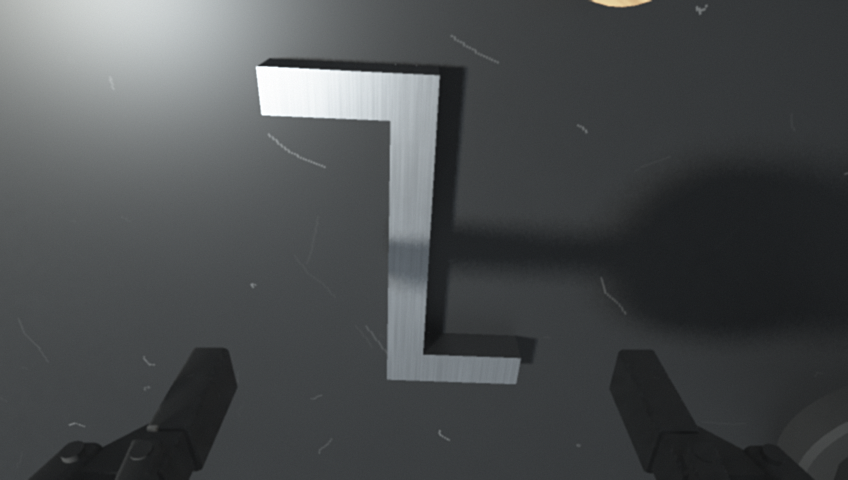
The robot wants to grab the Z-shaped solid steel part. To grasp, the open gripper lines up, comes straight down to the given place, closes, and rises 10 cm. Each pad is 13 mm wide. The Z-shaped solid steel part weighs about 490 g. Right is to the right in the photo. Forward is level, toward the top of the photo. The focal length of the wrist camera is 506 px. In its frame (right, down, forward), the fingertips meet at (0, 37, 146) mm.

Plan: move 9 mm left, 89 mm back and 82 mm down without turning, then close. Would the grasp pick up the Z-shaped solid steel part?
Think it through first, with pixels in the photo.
Open fingertips: (300, 383) and (512, 384)
Their height above the table: 4 mm
Way in: clear.
Between the pads: nothing. They close 6 mm to the side of it.
Answer: No.

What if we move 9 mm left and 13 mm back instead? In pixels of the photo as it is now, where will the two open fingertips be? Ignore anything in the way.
(213, 399) and (576, 401)

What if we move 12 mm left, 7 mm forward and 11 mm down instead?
(201, 322) and (565, 324)
